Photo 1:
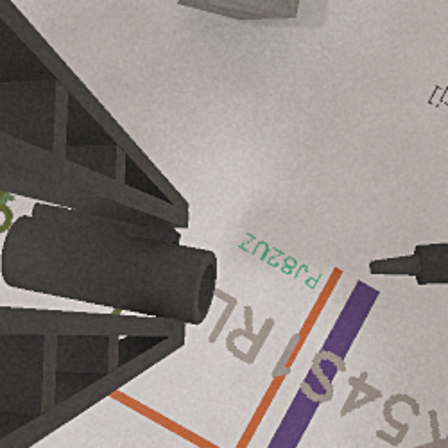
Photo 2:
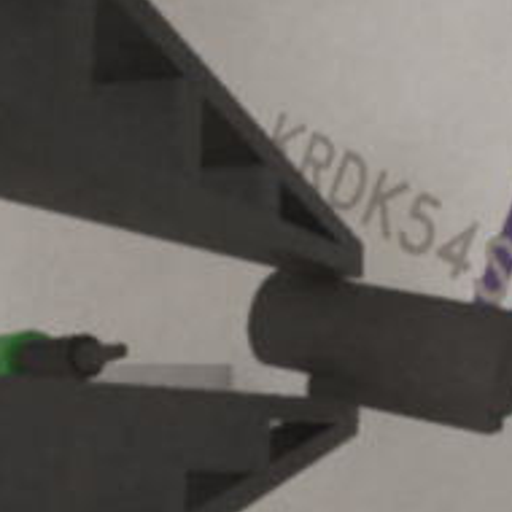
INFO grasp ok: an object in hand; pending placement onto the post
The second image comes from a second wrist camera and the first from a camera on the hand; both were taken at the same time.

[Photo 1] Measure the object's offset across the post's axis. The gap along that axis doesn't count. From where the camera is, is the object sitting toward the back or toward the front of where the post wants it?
back
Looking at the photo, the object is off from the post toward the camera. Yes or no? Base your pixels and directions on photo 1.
No
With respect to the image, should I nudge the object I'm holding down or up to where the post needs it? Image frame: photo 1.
up
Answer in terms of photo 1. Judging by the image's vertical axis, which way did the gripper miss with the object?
Down
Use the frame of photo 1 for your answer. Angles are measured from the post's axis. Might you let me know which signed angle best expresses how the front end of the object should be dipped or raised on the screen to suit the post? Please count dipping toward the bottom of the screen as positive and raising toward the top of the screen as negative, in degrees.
-14°
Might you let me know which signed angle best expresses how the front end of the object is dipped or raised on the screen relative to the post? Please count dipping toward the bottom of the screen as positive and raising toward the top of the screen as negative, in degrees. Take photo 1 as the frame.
+14°
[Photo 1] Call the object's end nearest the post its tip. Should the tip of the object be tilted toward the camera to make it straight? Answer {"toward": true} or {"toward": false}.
{"toward": false}
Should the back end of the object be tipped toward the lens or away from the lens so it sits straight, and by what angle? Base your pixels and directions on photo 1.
Toward the lens, 15°
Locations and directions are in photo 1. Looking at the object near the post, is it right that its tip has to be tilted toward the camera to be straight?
No
